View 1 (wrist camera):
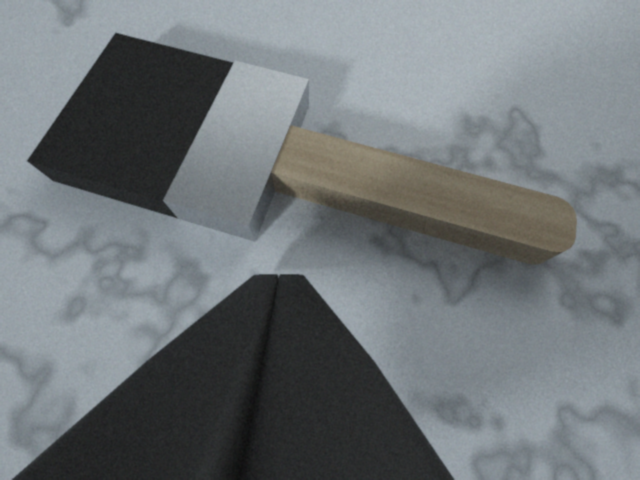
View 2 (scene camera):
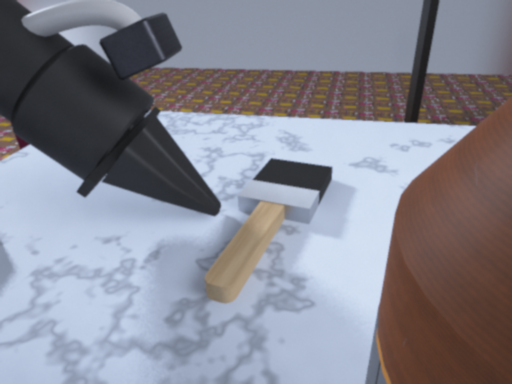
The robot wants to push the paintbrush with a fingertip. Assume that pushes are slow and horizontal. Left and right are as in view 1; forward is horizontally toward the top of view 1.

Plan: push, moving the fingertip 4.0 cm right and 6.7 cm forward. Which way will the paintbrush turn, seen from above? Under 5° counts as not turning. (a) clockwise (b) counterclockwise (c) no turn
b

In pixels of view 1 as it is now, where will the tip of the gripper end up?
[399, 93]

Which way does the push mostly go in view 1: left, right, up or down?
up

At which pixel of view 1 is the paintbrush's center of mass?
[259, 152]
